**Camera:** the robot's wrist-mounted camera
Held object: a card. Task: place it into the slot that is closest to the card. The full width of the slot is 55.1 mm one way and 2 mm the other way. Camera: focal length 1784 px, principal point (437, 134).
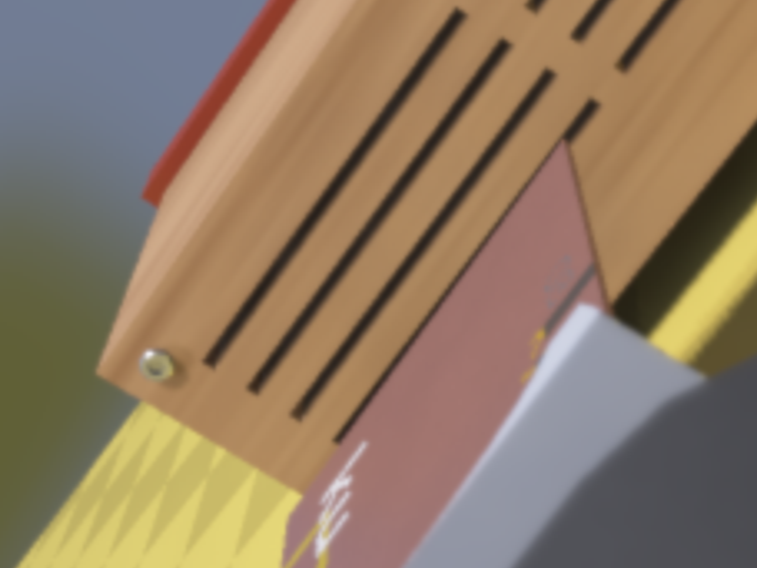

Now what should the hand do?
It's lined up and straight, so guide it straight in.
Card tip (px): (423, 336)
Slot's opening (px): (419, 251)
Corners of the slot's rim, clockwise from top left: (544, 68), (558, 78), (303, 421), (289, 413)
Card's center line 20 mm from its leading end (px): (424, 423)
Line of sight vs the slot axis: 22°
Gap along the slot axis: 24 mm
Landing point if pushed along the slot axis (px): (422, 253)
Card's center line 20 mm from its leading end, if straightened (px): (424, 423)
